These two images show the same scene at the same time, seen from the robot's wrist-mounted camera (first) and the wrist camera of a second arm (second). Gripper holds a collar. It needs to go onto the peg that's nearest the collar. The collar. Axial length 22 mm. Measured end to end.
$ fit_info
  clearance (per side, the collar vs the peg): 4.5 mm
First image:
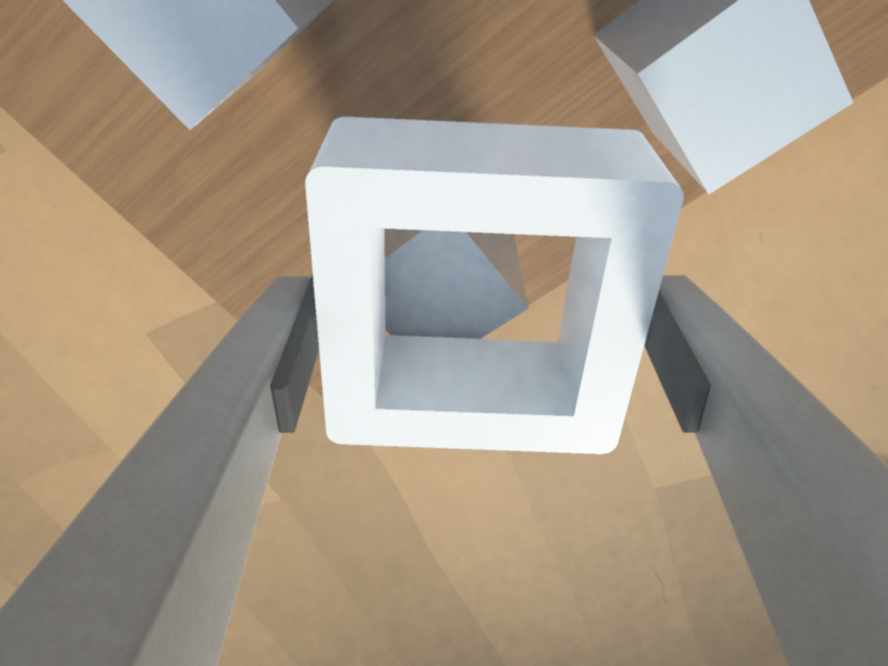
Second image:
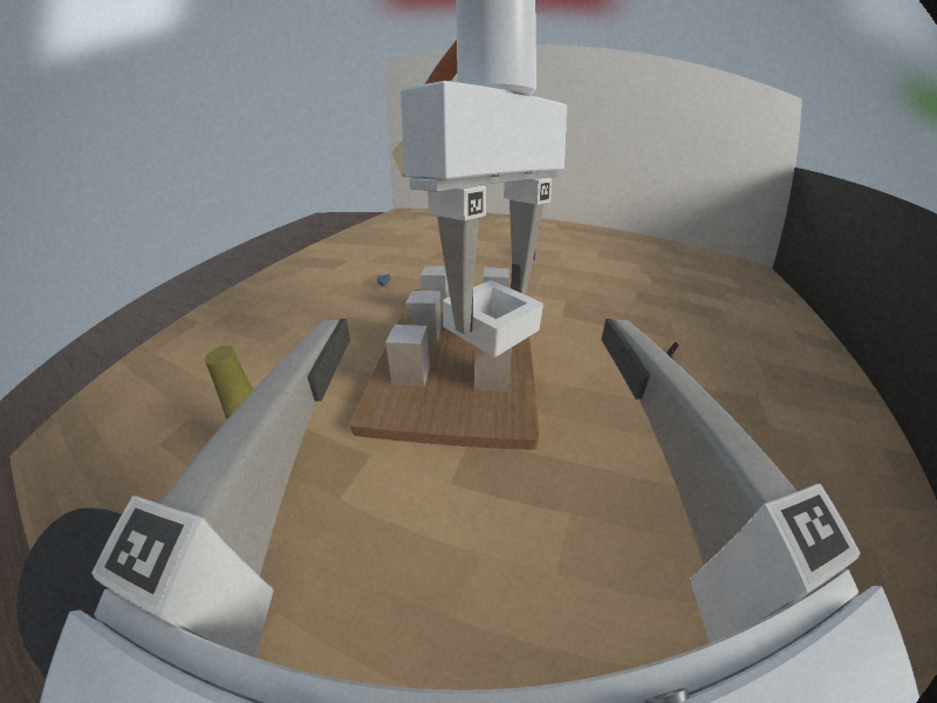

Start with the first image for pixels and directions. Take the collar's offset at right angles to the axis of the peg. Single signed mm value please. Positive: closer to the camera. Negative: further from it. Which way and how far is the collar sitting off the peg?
8.0

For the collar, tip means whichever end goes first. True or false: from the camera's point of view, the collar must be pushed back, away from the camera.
True

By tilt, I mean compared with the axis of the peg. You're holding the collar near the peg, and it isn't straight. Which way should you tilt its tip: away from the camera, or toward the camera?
away

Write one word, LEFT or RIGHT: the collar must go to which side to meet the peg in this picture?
LEFT

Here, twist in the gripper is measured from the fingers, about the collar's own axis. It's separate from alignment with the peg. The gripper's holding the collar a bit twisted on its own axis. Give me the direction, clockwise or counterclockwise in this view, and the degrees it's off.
Clockwise, 3°

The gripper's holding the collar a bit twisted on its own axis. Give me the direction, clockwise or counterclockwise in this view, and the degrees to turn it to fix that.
Counterclockwise, 3°
